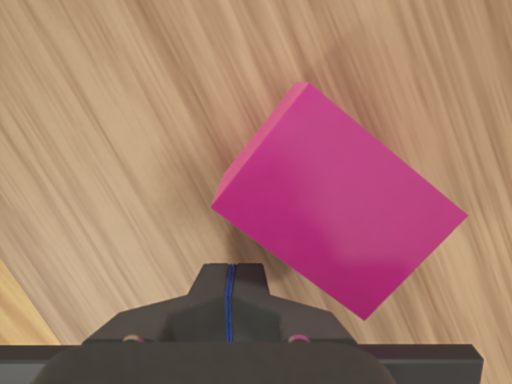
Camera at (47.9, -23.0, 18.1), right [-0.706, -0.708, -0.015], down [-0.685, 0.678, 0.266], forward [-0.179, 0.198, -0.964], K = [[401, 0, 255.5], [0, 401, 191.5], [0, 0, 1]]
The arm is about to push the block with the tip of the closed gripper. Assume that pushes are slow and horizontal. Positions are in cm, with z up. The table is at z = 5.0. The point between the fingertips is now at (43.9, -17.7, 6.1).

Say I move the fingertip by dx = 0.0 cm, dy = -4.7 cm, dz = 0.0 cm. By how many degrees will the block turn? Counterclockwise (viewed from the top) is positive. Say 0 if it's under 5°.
39

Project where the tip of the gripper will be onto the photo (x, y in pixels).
(339, 194)

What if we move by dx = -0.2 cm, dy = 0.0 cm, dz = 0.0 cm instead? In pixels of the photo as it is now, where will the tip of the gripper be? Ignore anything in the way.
(238, 293)

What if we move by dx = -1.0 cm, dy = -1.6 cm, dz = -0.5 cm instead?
(289, 270)
